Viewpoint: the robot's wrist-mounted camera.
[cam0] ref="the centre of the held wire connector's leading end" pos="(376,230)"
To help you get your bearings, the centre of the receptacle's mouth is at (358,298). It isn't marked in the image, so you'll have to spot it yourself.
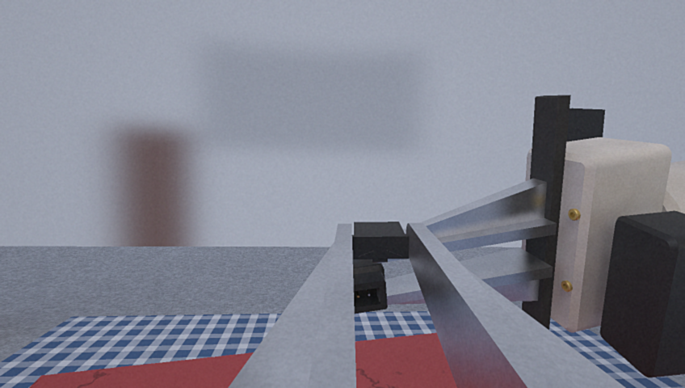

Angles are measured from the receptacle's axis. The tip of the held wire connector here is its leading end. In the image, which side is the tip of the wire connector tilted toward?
Right
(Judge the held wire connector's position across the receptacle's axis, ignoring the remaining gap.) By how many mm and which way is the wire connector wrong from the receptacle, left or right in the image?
14.3 mm right
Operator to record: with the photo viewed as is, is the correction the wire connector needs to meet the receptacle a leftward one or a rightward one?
Leftward
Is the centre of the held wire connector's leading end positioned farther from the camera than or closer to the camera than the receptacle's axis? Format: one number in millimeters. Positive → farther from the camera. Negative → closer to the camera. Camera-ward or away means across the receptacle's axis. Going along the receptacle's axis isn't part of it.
-25.3
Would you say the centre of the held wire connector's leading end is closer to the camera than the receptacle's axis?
yes
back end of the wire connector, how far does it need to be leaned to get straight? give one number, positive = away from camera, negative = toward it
+5.8°
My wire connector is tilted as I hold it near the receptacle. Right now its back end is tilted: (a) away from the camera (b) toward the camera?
b
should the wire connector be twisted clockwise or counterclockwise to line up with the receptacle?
counterclockwise
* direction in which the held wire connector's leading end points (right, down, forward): [0.02, -0.22, 0.98]
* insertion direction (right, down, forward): [-0.10, -0.28, 0.96]
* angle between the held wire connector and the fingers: 0.0°
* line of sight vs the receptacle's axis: 34.2°
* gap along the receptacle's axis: 3.1 mm
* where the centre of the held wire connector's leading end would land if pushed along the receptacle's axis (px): (374,227)
